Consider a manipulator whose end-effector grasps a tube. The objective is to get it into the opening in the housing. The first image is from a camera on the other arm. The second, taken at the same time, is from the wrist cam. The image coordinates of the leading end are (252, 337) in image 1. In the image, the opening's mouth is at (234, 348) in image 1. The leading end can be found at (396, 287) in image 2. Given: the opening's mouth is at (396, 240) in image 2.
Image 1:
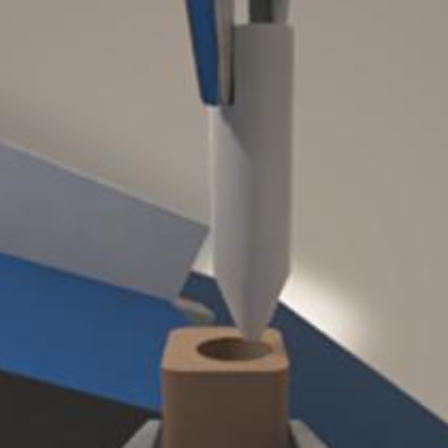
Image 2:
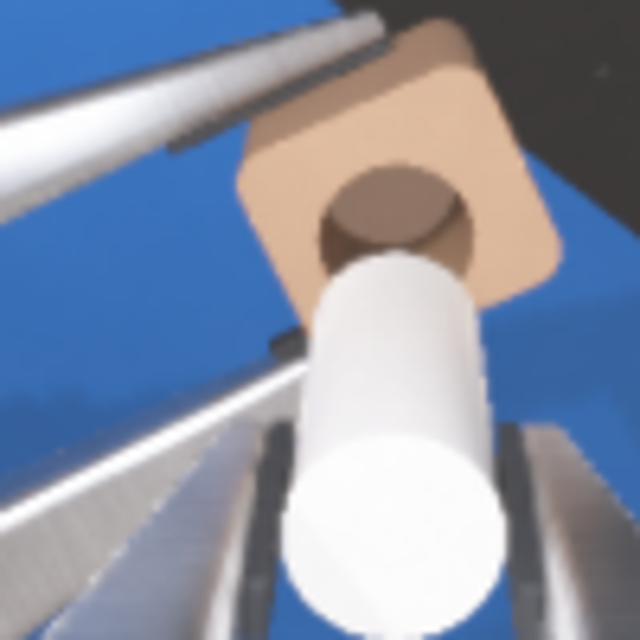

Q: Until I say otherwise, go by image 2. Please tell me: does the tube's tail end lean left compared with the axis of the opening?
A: Yes
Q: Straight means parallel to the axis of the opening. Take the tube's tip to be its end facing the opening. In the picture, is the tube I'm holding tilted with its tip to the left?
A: No
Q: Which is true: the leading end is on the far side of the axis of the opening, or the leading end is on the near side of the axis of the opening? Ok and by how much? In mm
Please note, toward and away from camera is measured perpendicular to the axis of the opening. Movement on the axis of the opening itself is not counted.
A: Far side, 6 mm
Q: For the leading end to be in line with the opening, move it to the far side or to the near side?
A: Near side
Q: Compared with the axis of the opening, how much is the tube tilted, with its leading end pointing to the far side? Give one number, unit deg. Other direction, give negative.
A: +0.3
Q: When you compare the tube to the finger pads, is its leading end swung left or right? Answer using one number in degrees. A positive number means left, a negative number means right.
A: 0.0
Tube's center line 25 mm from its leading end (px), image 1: (251, 251)
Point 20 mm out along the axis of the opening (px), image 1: (234, 281)
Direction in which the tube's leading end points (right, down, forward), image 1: [0.02, 0.96, 0.29]
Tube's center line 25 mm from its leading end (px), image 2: (395, 347)
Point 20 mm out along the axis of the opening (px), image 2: (402, 282)
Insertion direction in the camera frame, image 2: [0.00, -0.23, 0.97]
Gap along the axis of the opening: 4 mm
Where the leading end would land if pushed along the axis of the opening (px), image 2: (395, 278)
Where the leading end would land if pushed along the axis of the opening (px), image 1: (252, 351)
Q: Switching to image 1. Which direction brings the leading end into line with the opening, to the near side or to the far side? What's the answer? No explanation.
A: Far side
